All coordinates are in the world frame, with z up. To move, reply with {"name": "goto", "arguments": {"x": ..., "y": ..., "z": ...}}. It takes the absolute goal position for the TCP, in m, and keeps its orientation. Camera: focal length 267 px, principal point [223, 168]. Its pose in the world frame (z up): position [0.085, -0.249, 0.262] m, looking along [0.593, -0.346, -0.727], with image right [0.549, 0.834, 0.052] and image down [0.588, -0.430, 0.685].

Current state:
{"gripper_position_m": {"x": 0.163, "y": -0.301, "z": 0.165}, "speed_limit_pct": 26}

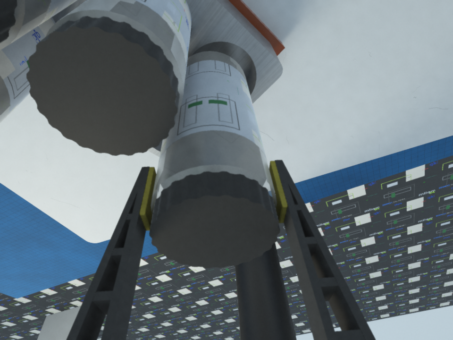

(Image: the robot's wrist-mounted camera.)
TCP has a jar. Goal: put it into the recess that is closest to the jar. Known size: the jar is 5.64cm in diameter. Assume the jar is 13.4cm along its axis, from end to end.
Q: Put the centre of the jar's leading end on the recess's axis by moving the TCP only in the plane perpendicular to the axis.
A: {"name": "goto", "arguments": {"x": 0.165, "y": -0.293, "z": 0.165}}
